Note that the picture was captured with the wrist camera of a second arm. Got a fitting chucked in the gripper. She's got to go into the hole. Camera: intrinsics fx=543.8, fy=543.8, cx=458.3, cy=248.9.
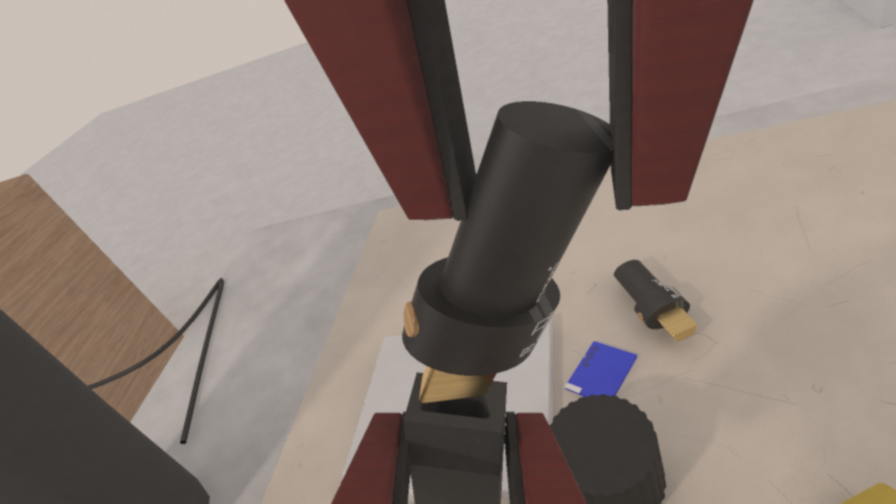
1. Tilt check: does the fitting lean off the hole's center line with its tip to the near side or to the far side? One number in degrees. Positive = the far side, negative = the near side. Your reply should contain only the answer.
+4
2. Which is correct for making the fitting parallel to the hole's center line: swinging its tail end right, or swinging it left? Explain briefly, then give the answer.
Tip at (449, 385)
50 mm back along its center line: (543, 168)
If it were straight, that would be at (438, 146)
The difference has a component of 103.2 px right
At about 7.49 px/mm, that's 103.2 / 7.49 = 13.8 mm
Its tail end leans asin(13.8 / 50) = 16° that way, so its tip points left
So: left
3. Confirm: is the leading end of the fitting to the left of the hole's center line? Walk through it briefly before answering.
Tip at (449, 385), hole at (456, 400)
Gap along the axis ≈ 10.1 mm
Pushed straight in, it lands at (451, 417)
Its miss has a component of 6.5 px left
Scale that way ≈ 4.89 px/mm
Offset = 6.5 / 4.89 = 1.3 mm
So: yes
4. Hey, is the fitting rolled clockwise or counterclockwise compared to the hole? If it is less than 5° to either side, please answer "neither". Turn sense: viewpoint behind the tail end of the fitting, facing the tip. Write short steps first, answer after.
Across its tip, its midline runs from (418, 389) to (479, 382)
Matched to the hole, that would run from (417, 375) to (481, 394)
So it's rolled about 27° counterclockwise
So: counterclockwise
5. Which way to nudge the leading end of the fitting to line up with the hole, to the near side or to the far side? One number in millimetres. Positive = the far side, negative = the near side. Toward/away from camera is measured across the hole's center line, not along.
+4.1
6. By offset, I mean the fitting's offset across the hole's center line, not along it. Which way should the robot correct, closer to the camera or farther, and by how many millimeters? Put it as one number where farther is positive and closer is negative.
+4.1 mm
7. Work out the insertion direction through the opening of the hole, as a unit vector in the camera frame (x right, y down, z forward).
[0.02, 0.80, 0.61]
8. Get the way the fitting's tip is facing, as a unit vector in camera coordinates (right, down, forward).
[-0.26, 0.73, 0.63]
